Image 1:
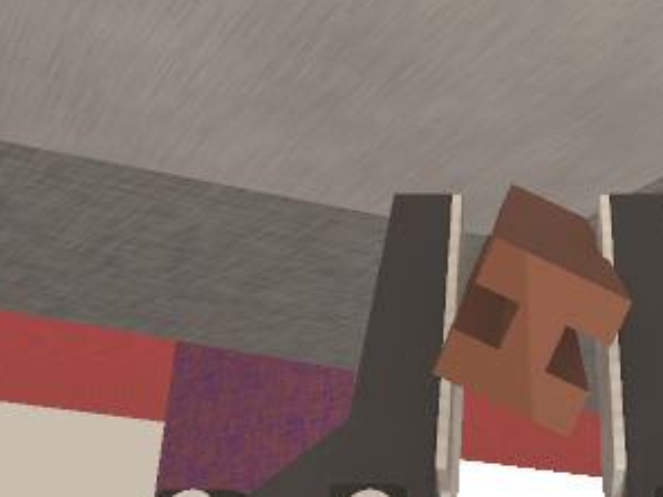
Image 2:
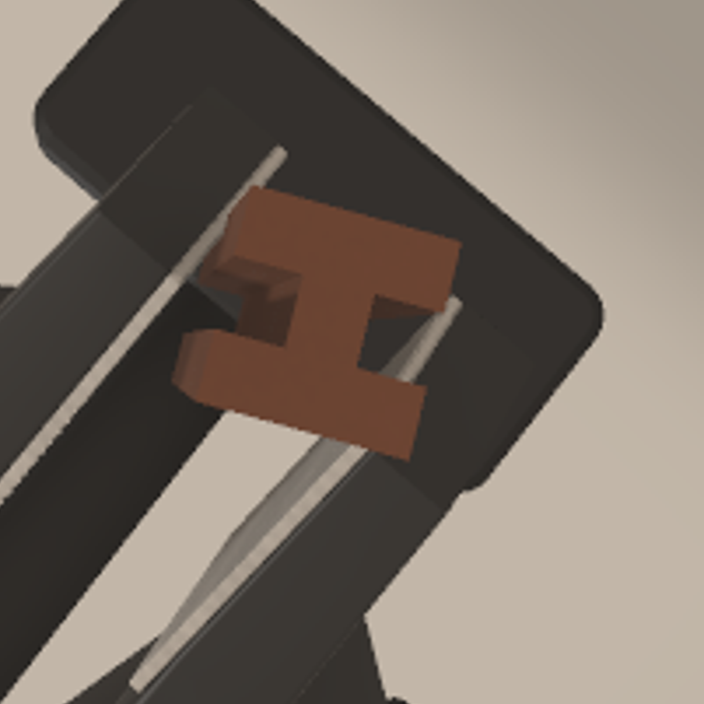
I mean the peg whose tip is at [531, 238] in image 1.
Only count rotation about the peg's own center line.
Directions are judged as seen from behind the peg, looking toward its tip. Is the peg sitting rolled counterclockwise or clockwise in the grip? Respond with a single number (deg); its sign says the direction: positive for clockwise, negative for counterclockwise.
25
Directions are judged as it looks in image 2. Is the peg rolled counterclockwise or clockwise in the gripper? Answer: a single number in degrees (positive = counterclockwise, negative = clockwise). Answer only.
25
